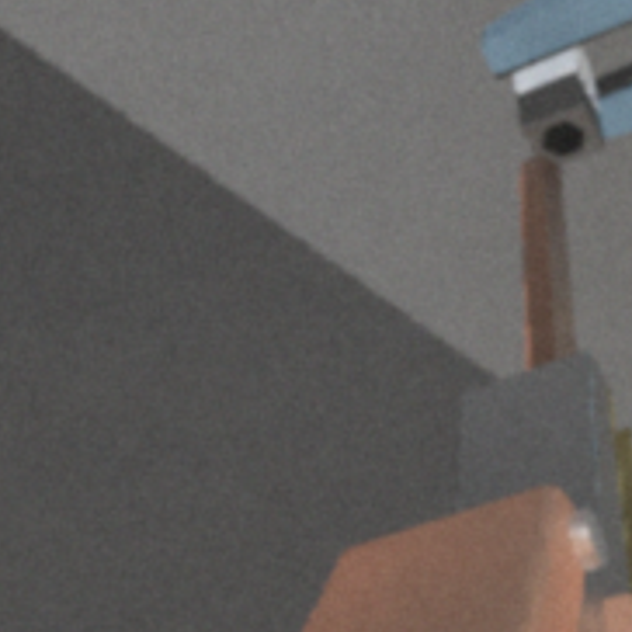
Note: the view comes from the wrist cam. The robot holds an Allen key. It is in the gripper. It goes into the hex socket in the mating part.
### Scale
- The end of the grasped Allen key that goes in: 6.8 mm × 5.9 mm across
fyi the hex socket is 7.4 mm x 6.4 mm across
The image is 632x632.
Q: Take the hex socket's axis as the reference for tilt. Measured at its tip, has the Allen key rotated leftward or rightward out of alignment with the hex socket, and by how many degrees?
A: Rightward, 2°

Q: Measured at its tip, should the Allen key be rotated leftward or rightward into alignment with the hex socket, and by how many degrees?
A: Leftward, 2°

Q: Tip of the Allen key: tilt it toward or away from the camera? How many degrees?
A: Toward, 8°

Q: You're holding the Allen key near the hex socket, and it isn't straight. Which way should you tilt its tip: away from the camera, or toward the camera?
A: toward

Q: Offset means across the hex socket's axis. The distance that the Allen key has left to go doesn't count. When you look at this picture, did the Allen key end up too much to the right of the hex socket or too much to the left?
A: left

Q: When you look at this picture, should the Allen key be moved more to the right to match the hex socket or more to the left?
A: right

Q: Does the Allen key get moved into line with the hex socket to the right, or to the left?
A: right

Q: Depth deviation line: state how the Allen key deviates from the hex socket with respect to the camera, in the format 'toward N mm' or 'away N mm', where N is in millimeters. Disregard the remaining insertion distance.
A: away 1.2 mm
